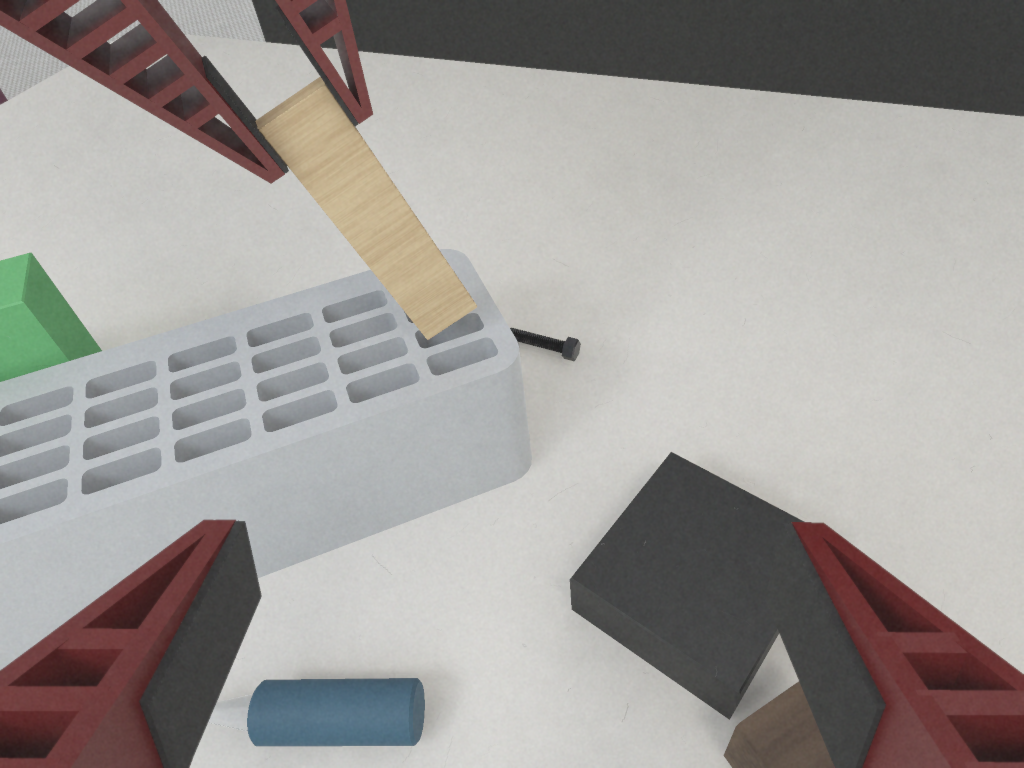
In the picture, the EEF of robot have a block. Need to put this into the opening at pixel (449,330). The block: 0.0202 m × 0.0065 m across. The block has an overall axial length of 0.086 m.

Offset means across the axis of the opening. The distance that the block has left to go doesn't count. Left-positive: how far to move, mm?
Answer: 1 mm
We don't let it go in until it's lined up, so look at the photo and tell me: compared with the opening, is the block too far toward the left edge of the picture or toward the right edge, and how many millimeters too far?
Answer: Toward the right edge, 1 mm
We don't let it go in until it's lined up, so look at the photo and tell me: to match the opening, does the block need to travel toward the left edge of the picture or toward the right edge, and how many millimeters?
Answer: Toward the left edge, 1 mm
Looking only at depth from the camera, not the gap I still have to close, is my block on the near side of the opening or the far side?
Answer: It's on the near side.
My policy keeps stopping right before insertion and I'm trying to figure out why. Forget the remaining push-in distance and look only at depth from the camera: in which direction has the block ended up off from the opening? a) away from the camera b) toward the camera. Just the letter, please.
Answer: b
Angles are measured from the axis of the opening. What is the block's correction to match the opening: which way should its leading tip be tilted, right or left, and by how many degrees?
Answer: Left, 19 degrees
